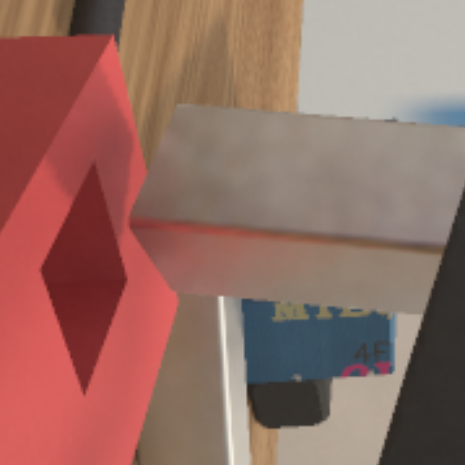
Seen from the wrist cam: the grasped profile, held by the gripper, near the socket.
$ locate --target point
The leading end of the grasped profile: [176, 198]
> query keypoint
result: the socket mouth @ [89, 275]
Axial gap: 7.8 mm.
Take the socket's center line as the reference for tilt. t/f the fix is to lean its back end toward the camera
false

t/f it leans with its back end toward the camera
true

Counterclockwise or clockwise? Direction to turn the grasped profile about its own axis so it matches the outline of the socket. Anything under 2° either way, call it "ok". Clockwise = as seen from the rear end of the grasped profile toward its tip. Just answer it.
clockwise

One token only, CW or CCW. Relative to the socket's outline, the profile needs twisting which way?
CW

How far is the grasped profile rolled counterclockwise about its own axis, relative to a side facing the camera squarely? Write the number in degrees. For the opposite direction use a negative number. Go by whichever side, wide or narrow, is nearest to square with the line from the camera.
-30

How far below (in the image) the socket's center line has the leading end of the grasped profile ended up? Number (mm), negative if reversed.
-10

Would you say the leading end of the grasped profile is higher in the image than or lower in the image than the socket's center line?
higher

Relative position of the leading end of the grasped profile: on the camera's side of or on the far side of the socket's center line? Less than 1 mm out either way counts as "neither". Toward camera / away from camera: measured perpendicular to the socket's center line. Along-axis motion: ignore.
far side

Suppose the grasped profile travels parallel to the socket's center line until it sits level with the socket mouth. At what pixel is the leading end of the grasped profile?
[118, 201]

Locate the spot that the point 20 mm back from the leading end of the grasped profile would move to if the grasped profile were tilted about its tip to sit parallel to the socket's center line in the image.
[321, 192]

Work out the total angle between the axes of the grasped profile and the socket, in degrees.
12
